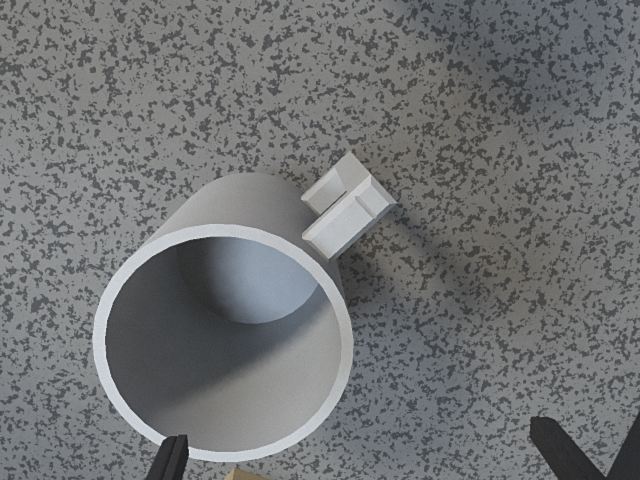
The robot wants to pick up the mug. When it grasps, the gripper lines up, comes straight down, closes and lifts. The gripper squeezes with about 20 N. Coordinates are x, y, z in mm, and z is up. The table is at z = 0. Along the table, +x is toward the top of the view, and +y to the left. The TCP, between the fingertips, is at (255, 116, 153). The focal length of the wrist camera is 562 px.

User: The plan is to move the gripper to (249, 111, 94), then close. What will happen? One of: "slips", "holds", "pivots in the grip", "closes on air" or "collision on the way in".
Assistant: holds
